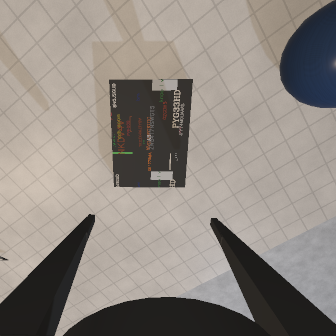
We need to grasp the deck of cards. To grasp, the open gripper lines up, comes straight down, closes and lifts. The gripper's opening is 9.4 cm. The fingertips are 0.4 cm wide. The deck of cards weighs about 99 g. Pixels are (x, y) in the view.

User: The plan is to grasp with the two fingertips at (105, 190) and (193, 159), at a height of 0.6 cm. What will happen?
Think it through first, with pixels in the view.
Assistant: Way in: clear.
The fingers overlap it by 1.3 cm from their tips.
They meet a corner or a slope.
That's too steep for friction to hold.
Answer: It slips out as the fingers close.
